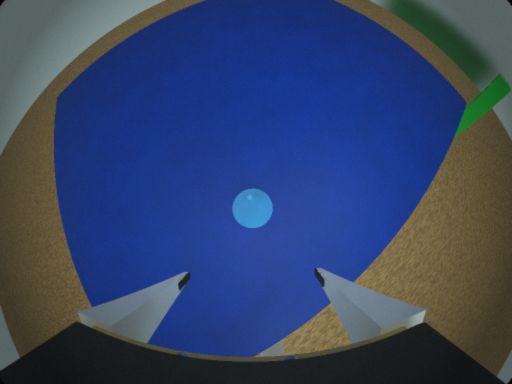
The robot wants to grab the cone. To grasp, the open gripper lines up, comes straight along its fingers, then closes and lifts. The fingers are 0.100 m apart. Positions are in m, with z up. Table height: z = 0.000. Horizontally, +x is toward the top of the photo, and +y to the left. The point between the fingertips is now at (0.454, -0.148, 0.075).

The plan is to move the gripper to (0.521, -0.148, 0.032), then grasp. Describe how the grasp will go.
It's held firmly, and lifts cleanly.

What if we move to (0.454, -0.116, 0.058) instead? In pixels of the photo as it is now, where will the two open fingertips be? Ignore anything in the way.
(165, 269) and (273, 270)

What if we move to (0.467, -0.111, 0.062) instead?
(159, 255) and (267, 256)

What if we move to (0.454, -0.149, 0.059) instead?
(197, 273) and (311, 269)

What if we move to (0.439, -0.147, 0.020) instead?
(207, 281) and (300, 278)

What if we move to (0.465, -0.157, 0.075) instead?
(200, 262) and (324, 256)

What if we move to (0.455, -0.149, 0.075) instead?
(192, 273) and (316, 269)
